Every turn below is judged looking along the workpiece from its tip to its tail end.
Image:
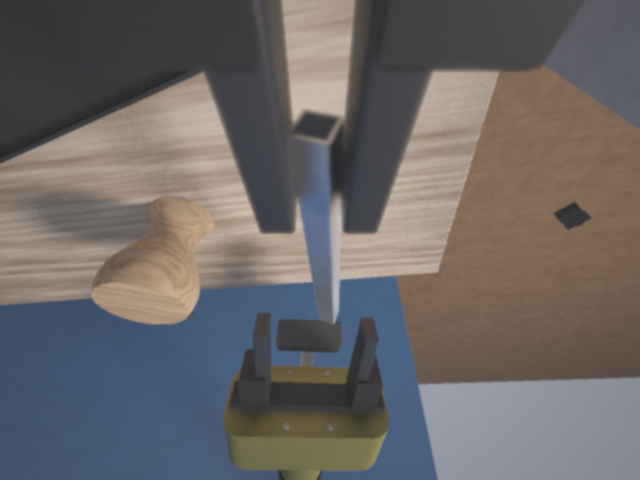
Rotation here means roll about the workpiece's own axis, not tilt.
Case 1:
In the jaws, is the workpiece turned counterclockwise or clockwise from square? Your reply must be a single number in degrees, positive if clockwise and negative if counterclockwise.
-21
